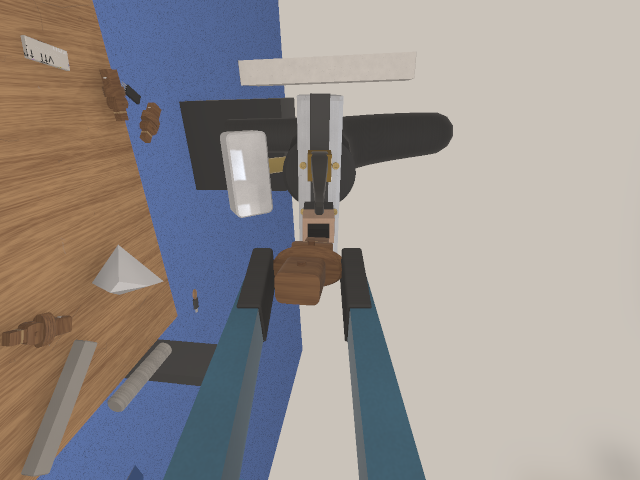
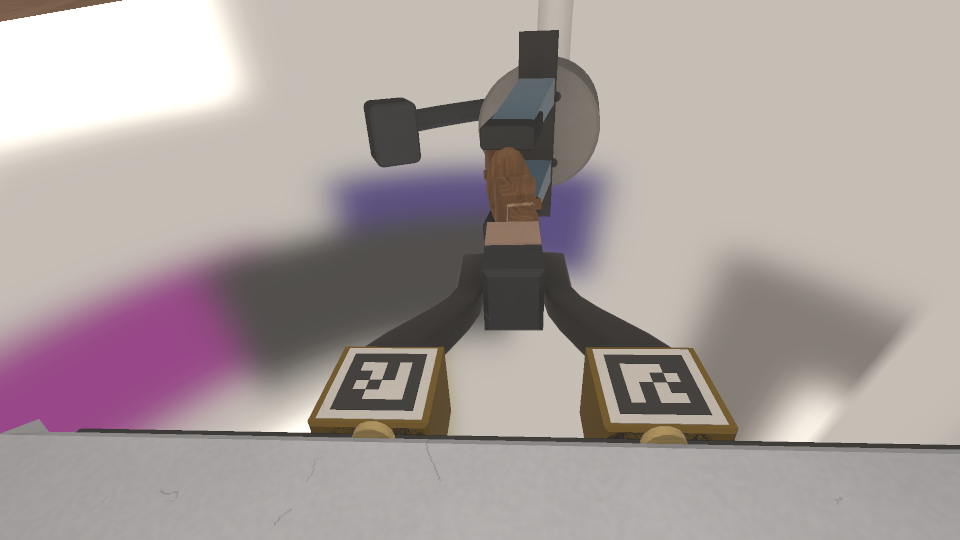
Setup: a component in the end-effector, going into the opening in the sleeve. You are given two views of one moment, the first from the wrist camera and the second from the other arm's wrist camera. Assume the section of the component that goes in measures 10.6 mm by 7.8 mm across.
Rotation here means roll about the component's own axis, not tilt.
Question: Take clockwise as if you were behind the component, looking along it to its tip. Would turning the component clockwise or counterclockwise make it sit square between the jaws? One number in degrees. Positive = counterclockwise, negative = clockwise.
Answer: 1
